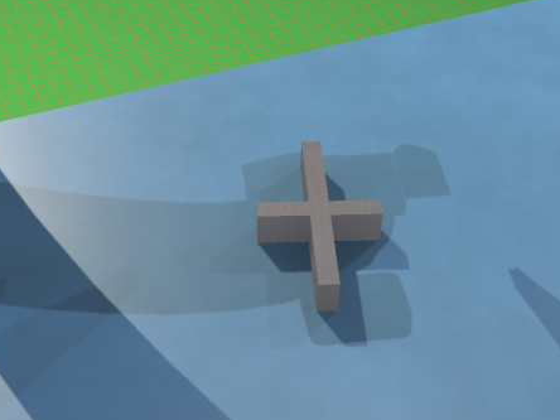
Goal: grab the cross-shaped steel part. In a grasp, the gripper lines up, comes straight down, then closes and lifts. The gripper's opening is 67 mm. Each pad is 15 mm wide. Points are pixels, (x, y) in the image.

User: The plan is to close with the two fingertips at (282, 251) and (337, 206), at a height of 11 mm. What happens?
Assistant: It's held firmly, and lifts cleanly.
